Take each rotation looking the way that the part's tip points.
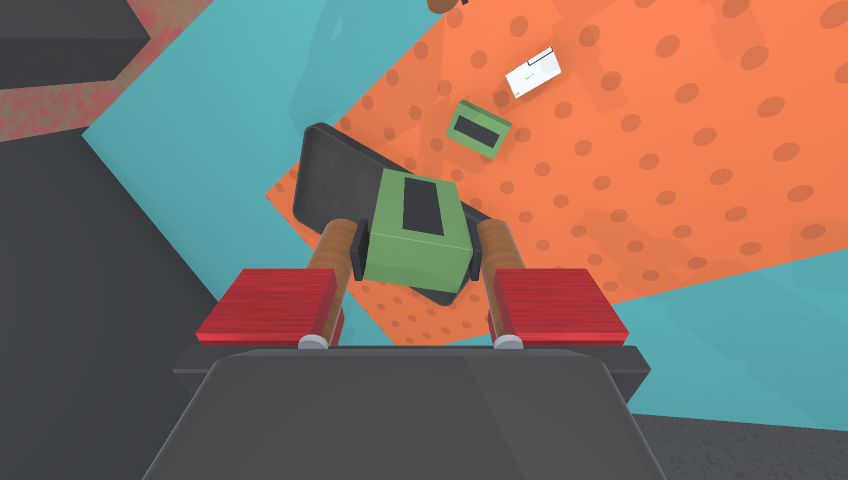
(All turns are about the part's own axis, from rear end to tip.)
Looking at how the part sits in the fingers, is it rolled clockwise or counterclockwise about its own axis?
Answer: clockwise

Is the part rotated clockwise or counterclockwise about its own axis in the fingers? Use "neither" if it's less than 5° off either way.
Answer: clockwise
